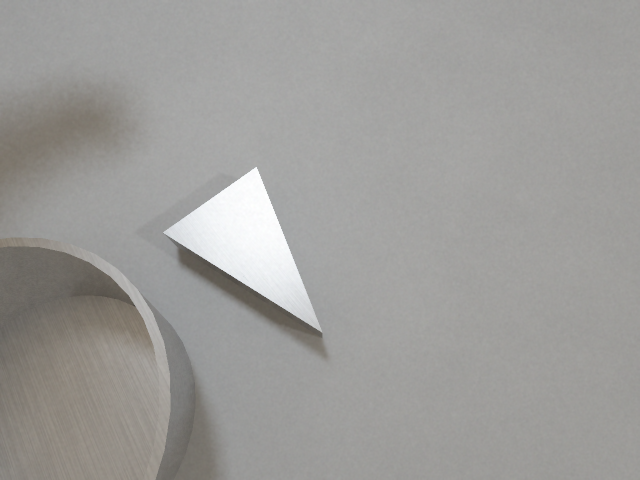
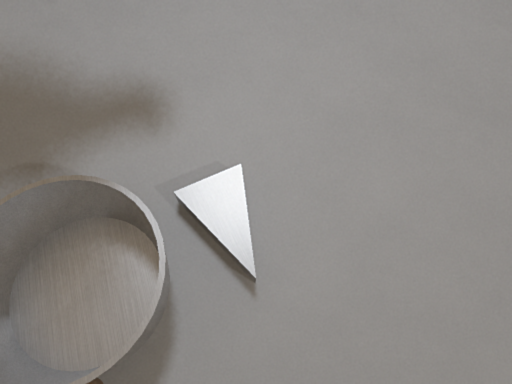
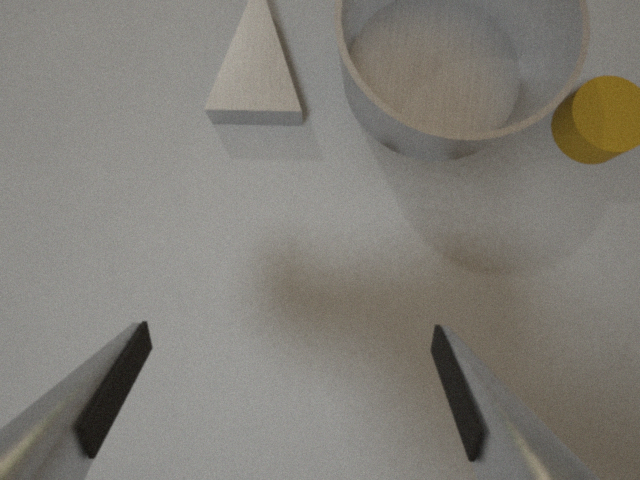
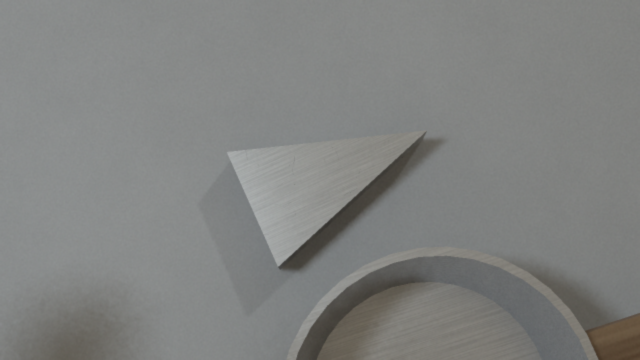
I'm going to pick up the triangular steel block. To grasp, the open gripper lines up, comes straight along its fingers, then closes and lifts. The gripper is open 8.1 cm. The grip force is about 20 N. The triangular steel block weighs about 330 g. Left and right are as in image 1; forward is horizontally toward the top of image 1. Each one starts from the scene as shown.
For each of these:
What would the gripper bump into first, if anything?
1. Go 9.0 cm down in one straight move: Nothing
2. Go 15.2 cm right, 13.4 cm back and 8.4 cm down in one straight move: The pan
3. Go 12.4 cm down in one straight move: The table
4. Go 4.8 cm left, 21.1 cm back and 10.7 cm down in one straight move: The pan
